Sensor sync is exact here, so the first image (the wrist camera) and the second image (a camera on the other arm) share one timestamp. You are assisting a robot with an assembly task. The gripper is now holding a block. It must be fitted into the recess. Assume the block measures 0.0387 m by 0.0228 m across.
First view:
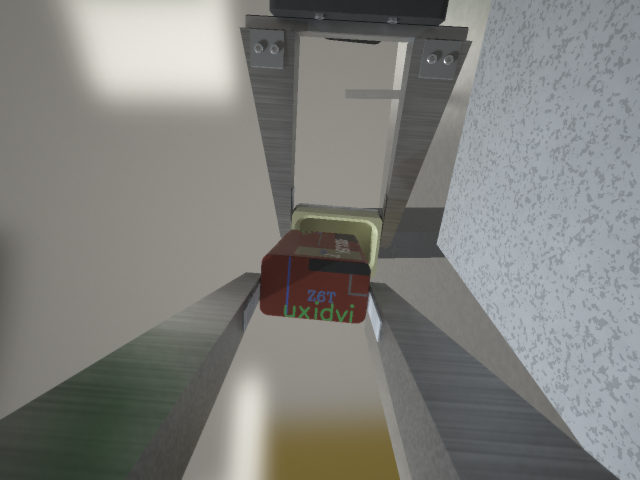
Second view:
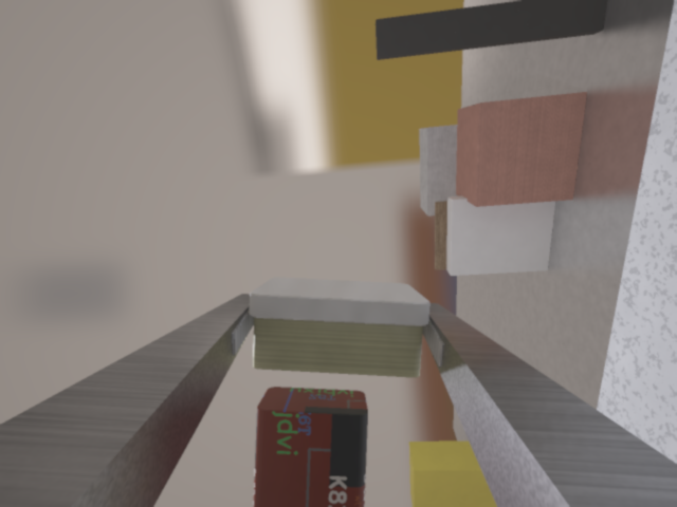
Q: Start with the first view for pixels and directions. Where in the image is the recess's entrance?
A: (334, 245)
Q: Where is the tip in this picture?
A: (320, 252)
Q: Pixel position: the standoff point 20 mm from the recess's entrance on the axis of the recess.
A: (334, 254)
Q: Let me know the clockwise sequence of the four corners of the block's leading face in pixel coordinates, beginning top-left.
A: (287, 228), (357, 234), (353, 275), (285, 269)
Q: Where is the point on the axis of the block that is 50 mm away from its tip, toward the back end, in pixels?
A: (316, 276)
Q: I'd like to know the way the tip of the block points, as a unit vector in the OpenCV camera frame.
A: [0.05, -0.18, 0.98]
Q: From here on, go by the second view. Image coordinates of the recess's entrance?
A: (336, 352)
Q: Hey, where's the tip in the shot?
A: (314, 399)
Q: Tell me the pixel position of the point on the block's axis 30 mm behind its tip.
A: (311, 480)
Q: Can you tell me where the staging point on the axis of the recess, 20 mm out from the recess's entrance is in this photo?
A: (334, 405)
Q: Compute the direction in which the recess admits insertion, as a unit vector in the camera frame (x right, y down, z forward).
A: [0.05, -0.99, -0.09]
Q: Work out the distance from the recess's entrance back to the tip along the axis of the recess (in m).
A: 0.018 m
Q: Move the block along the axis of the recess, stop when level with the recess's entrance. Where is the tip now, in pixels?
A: (316, 351)
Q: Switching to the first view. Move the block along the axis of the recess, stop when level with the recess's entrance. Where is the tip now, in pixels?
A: (322, 243)
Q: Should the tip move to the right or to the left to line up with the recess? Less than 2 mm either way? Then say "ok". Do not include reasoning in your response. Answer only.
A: Right
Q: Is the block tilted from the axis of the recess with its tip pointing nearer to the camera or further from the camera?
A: Further
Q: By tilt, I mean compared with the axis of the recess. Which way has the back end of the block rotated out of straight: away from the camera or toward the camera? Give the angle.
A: Toward the camera, 5°
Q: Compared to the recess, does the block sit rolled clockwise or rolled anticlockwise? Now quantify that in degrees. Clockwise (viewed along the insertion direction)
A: 0°
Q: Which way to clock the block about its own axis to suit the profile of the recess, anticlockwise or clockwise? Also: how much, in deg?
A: 0°
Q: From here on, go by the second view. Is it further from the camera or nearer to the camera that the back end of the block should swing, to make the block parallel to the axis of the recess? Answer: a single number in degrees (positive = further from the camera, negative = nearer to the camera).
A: 5
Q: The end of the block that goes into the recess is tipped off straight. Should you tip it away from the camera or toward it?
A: toward
